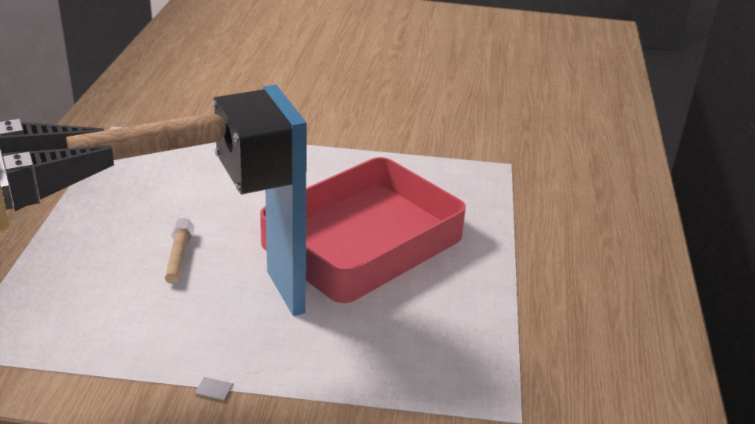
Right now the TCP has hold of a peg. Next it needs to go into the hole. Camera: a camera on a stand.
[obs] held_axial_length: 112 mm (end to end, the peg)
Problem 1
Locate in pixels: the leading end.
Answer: (225, 125)
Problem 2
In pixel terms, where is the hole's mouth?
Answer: (227, 137)
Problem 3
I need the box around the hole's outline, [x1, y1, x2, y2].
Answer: [223, 123, 232, 152]
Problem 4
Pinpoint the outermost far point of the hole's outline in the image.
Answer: (224, 138)
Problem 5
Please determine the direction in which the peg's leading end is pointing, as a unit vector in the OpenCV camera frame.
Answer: [0.91, -0.20, 0.37]
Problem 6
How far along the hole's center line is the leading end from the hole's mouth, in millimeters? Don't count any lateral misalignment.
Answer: 1.1 mm
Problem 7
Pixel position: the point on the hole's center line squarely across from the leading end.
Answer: (226, 138)
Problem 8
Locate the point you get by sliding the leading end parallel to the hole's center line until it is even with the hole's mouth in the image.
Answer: (226, 125)
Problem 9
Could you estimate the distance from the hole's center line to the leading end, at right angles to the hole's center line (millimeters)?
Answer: 9.8
